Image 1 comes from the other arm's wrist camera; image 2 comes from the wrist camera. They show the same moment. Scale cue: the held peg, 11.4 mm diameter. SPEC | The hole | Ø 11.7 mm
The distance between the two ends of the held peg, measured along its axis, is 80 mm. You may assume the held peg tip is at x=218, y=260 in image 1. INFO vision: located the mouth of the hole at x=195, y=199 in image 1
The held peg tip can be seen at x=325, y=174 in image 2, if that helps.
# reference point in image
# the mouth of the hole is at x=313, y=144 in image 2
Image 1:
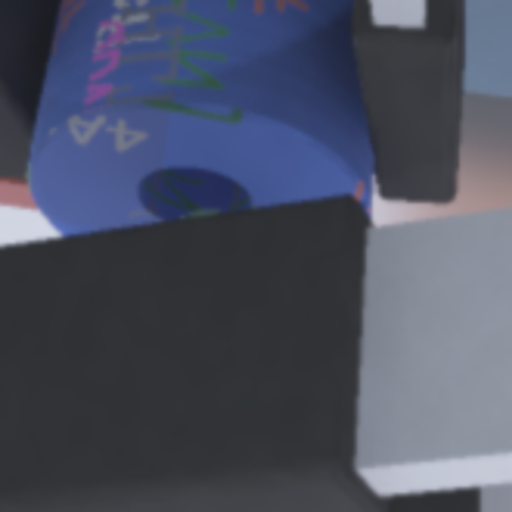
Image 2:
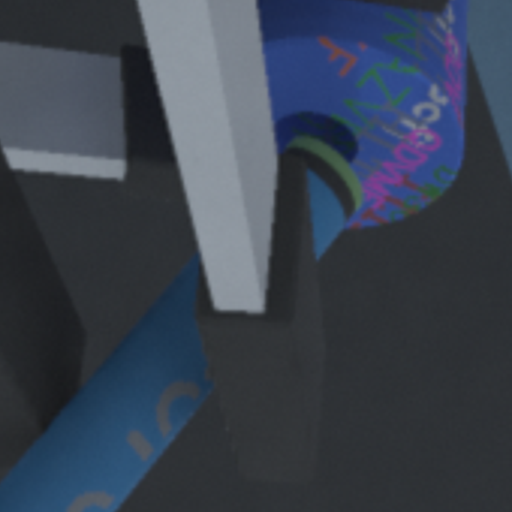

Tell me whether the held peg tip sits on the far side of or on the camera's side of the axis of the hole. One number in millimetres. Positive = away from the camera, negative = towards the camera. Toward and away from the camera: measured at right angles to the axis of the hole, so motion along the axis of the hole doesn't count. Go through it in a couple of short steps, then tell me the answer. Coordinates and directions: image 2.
Image 2: tip at x=325, y=174, hole at x=313, y=144
Image 1: tip at x=218, y=260, hole at x=195, y=199
Let g be the gap along the axis, d the offset away from image 2's camera, and s the offset to the right in image 2
s ≈ 1.9 mm
In image 2 it looks 3.4 mm out along the axis: 0.77 g + 0.64 d = 3.4
In image 1 it looks 3.0 mm across the axis (right is positive): -0.91 d + 0.41 s = 3.0
Solving: g = 6.4 mm, d = -2.4 mm
Answer: -2.4
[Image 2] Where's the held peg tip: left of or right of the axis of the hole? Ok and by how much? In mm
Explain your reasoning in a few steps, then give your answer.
Tip at x=325, y=174, hole at x=313, y=144
Gap along the axis ≈ 6.4 mm
Pushed straight in, it lands at x=329, y=133
Its miss has a component of 14.7 px right
Scale that way ≈ 7.81 px/mm
Offset = 14.7 / 7.81 = 1.9 mm
Answer: 1.9 mm right
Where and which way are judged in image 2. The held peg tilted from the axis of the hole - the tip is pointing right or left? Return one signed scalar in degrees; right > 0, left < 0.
30
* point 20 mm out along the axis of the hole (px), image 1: x=173, y=373
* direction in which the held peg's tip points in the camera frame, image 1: [0.08, -0.54, 0.83]
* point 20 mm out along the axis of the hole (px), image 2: x=302, y=275
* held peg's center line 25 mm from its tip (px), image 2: x=209, y=315
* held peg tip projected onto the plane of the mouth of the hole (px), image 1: x=224, y=208
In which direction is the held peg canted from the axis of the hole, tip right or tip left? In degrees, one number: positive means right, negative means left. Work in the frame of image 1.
15
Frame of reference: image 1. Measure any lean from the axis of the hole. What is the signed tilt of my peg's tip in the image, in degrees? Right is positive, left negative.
15°
